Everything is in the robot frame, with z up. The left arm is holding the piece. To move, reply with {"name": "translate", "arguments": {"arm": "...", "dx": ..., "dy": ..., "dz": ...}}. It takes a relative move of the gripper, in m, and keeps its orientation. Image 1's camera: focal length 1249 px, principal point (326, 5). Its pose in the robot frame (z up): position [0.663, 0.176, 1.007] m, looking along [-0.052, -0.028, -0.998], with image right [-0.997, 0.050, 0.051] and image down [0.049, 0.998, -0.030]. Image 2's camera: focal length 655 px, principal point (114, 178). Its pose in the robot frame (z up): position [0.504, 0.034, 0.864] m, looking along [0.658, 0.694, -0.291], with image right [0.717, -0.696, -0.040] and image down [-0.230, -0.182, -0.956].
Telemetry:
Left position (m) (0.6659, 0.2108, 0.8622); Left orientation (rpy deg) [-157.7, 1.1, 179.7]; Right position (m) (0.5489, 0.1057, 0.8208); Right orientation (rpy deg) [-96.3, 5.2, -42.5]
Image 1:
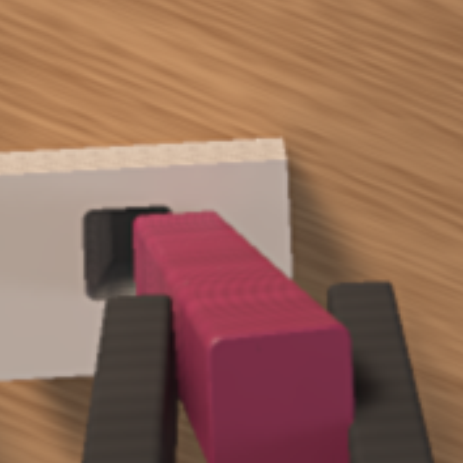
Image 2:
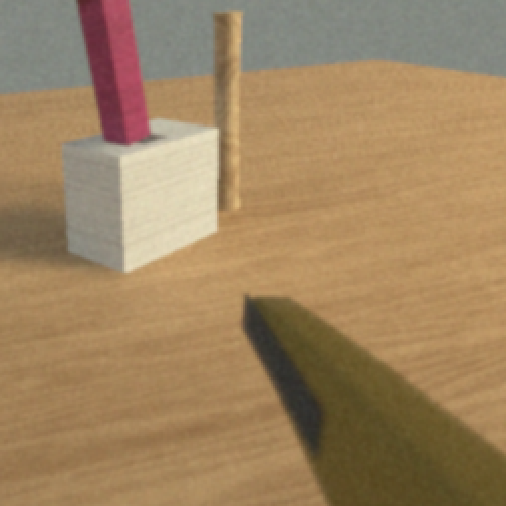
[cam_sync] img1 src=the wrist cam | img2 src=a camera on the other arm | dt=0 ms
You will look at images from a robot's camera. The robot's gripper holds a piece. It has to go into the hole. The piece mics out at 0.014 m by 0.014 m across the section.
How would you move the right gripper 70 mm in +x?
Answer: {"name": "translate", "arguments": {"arm": "right", "dx": 0.0700, "dy": 0.0000, "dz": 0.0000}}

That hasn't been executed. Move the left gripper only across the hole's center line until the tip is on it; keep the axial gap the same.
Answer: {"name": "translate", "arguments": {"arm": "left", "dx": 0.0079, "dy": -0.0007, "dz": 0.0000}}
